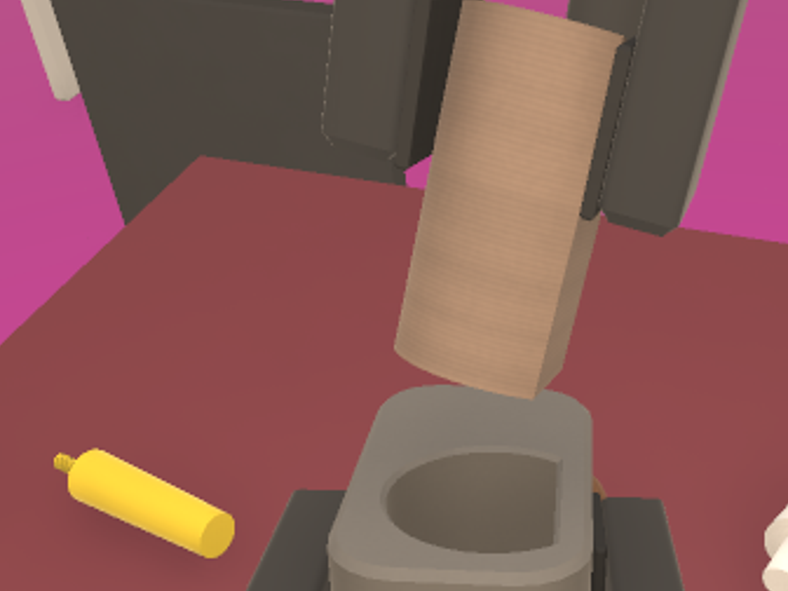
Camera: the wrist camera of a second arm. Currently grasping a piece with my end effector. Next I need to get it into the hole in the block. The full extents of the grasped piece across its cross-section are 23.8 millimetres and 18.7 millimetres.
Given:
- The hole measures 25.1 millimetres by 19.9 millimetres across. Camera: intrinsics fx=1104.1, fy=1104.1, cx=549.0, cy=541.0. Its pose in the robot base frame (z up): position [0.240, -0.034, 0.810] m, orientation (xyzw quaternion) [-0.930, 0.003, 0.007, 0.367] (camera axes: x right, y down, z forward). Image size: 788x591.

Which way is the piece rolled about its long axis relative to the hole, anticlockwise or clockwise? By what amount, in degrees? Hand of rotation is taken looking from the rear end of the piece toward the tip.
9.8° clockwise
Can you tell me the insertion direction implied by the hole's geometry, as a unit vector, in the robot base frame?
[-0.04, -0.28, -0.96]
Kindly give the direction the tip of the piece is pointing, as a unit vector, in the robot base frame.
[-0.25, -0.43, -0.87]
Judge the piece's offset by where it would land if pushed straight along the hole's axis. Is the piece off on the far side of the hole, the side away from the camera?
Yes
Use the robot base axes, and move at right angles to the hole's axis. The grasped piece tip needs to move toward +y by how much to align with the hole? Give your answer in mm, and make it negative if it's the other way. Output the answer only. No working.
-8.3
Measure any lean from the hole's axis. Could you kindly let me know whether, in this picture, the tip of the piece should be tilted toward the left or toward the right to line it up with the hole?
The tip should be tilted toward the right.
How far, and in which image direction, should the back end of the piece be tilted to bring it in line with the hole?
12.7° to the left
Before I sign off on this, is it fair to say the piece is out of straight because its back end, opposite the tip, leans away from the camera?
Yes
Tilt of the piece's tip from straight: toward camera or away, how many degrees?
Toward, 9.4°
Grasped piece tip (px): [493, 368]
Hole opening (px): [492, 494]
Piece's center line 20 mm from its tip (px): [533, 196]
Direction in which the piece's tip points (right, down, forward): [-0.24, 0.91, 0.35]
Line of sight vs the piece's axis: 77.6°
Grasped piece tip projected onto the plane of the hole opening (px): [493, 461]
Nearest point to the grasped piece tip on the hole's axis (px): [493, 397]
